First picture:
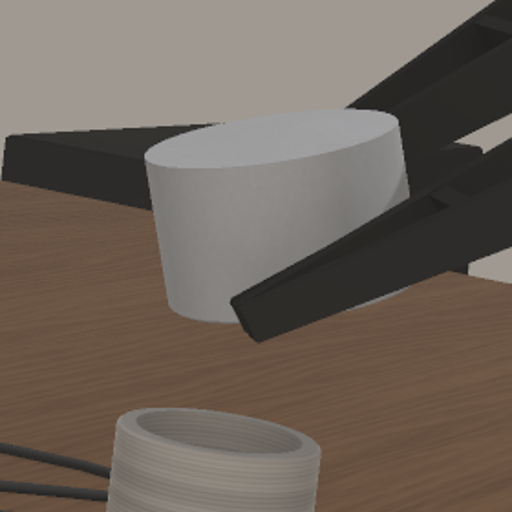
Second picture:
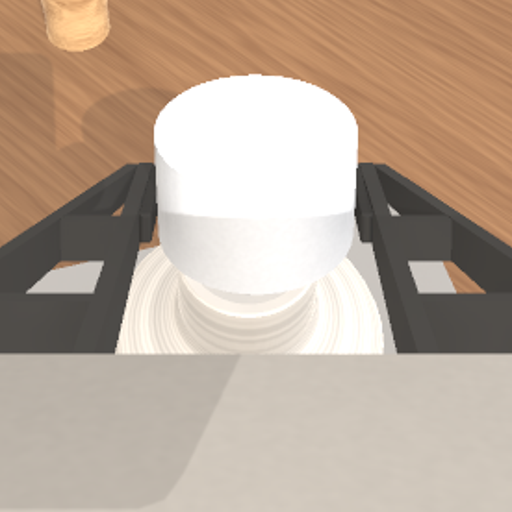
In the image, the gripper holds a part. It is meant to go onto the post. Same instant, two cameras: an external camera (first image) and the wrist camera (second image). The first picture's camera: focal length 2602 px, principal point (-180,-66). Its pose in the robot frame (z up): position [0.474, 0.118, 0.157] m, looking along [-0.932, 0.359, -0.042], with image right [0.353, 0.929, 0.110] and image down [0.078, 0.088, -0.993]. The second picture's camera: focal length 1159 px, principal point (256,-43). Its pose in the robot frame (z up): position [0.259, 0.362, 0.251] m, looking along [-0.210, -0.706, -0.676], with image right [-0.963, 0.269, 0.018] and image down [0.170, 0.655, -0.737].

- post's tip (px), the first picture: (219,431)
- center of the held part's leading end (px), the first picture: (294,288)
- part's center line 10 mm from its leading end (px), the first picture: (279,199)
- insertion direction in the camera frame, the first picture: [-0.11, 0.99, 0.04]
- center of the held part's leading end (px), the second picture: (255,228)
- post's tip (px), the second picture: (248,251)
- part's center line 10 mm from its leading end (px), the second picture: (255,170)
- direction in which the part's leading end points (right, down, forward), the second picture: [0.00, 0.90, 0.44]
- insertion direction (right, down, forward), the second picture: [-0.02, 0.74, 0.68]
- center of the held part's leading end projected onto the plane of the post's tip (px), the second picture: (254,290)
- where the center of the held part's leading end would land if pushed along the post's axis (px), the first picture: (276,435)

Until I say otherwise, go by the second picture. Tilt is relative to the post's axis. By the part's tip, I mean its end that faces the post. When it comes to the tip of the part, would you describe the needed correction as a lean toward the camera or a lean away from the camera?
Away

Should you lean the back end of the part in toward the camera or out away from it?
toward

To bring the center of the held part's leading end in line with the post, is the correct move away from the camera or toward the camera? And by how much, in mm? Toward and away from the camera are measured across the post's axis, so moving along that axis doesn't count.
7 mm away

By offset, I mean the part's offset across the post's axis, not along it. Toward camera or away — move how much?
7 mm away from the camera.

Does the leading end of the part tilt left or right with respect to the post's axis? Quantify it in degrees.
1.3 degrees right

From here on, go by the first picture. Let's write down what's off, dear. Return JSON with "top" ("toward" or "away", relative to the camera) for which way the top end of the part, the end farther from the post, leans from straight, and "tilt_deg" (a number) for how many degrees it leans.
{"top": "toward", "tilt_deg": 5.6}

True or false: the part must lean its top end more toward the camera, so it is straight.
False

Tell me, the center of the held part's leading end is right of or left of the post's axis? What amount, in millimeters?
6 mm right

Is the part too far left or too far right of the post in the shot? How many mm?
Right, 6 mm
